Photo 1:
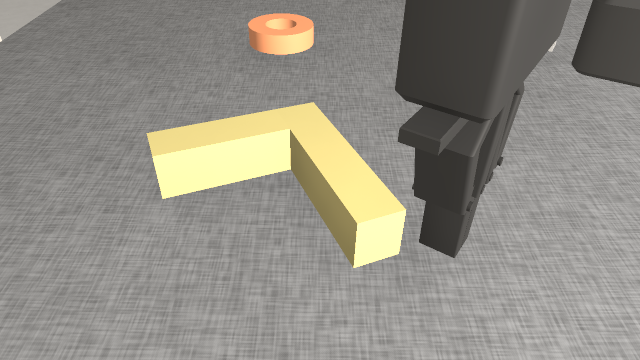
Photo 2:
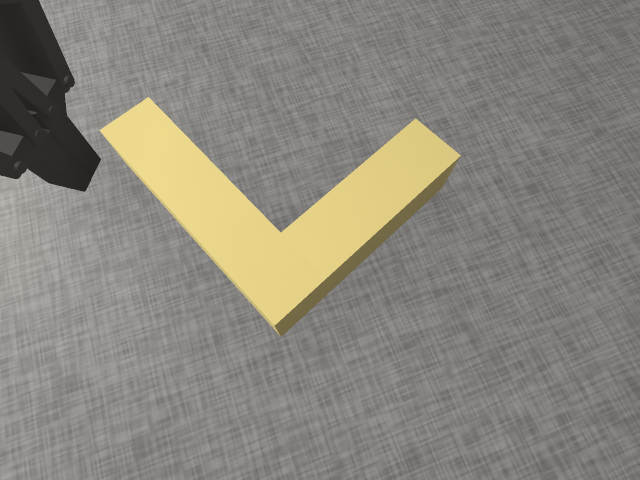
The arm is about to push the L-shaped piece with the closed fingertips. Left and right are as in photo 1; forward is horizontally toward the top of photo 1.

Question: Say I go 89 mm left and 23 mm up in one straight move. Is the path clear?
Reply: No
